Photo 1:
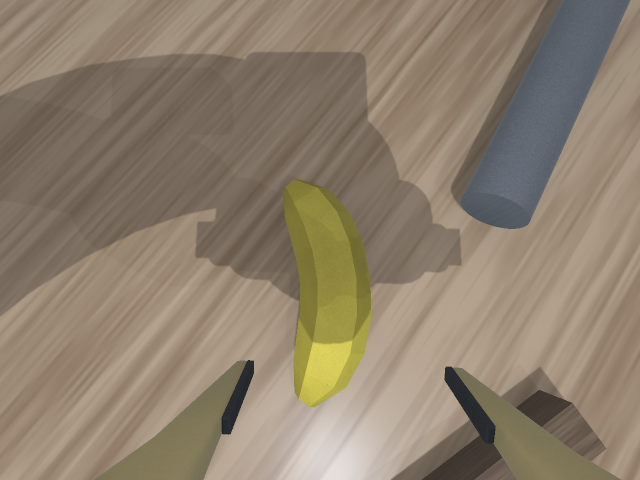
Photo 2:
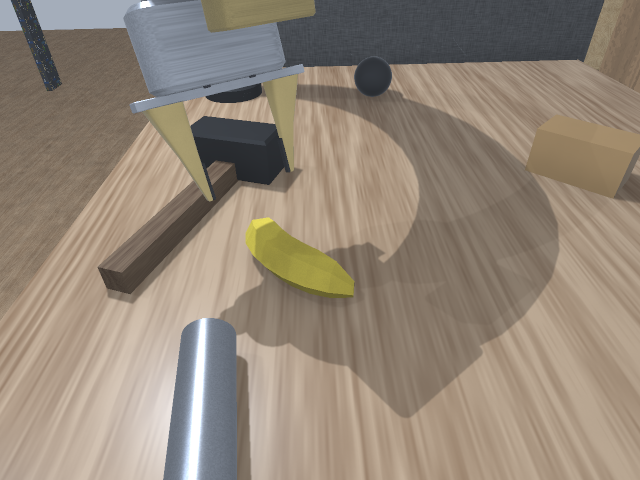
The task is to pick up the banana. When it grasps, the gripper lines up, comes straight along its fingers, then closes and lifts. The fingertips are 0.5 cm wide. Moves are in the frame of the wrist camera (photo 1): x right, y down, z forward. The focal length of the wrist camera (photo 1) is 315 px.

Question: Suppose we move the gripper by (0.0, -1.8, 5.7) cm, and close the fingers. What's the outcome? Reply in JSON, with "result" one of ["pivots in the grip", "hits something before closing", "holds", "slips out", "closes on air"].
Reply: {"result": "holds"}

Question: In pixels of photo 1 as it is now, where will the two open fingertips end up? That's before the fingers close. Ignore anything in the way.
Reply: (277, 285) and (399, 289)

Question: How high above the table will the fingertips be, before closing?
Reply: 1.4 cm

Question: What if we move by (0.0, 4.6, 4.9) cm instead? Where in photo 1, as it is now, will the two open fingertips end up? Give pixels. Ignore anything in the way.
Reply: (275, 420) and (403, 424)

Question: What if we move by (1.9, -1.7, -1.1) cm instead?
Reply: (313, 324) and (525, 331)
